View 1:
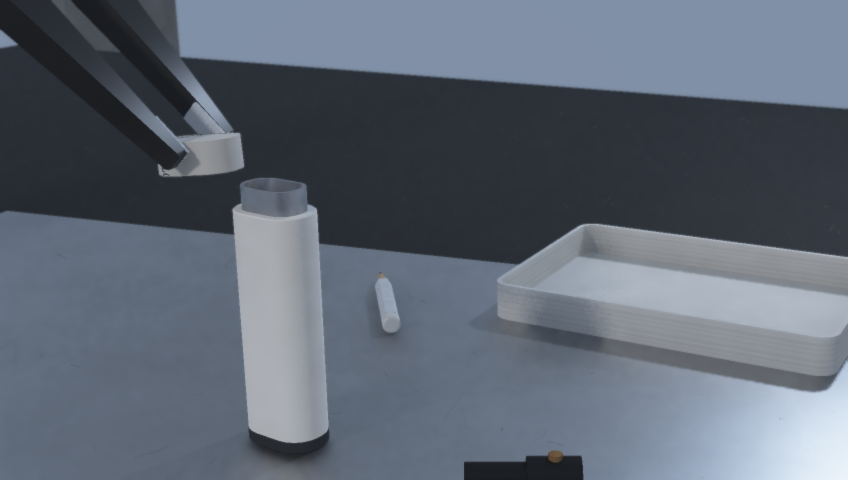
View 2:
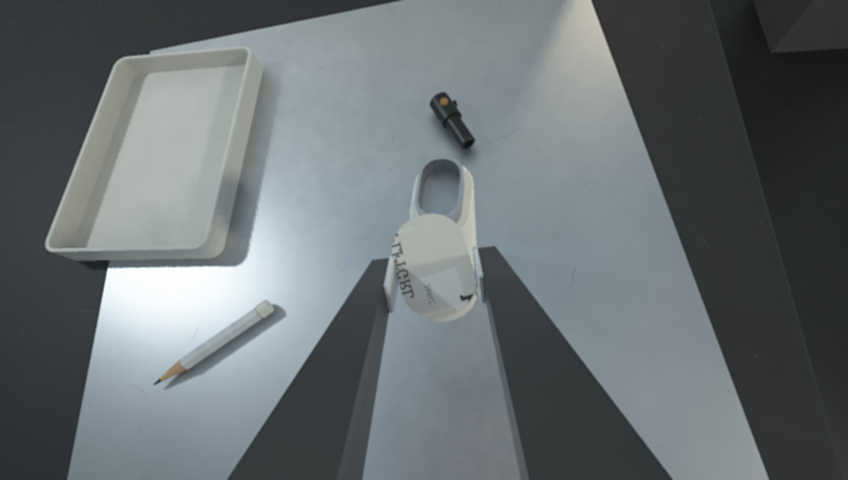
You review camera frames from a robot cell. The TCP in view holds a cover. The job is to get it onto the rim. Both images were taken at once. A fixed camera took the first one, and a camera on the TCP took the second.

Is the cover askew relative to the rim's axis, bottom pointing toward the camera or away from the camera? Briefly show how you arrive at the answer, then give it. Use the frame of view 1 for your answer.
If it were straight, the cover would be seen about 77° from end-on
It's seen about 82° from end-on
Its back end leans 82 - 77 = 5° away from the camera, so its bottom points toward the camera
Final answer: toward

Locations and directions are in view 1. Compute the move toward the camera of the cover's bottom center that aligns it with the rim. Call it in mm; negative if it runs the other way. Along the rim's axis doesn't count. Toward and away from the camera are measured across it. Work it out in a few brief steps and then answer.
View 1: bottom at (201, 170), rim at (273, 185)
View 2: bottom at (438, 272), rim at (439, 186)
Let g be the gap along the axis, d the offset away from view 1's camera, and s the offset to the right in view 1
s ≈ -28.3 mm
In view 1 it looks 7.7 mm out along the axis: 0.97 g + 0.25 d + 0.01 s = 7.7
In view 2 it looks -6.5 mm across the axis (right is positive): -0.88 d - 0.48 s = -6.5
Solving: g = 2.3 mm, d = 22.8 mm
Final answer: 22.8

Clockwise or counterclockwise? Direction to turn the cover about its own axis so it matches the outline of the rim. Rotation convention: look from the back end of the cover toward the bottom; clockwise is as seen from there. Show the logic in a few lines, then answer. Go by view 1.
Across its bottom, its midline runs from (163, 172) to (241, 168)
Matched to the rim, that would run from (172, 169) to (231, 171)
So it's rolled about 22° counterclockwise
Final answer: clockwise

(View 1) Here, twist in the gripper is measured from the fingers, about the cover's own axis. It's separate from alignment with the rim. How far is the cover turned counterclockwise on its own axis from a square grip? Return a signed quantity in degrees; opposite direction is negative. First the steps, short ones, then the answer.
Across its bottom, its midline runs from (163, 172) to (241, 168)
Square in the fingers, that would run from (167, 171) to (237, 170)
So it's rolled about 10° counterclockwise
Final answer: 10

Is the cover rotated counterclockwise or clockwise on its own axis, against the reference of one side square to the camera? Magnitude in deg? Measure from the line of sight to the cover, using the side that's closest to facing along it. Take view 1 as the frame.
26° clockwise

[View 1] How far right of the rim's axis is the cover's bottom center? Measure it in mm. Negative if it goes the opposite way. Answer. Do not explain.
-28.3

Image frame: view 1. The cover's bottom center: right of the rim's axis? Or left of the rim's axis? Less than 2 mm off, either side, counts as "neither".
left

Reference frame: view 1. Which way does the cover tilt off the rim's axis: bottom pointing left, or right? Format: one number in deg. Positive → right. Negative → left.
3

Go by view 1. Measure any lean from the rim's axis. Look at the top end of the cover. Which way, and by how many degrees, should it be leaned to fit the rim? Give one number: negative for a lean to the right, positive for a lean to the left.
-3°
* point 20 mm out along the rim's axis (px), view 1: (269, 136)
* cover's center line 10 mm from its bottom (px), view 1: (198, 147)
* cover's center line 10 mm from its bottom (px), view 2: (434, 266)
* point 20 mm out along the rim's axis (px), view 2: (433, 159)
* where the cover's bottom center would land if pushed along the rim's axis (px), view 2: (439, 274)
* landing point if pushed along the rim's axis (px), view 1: (202, 176)
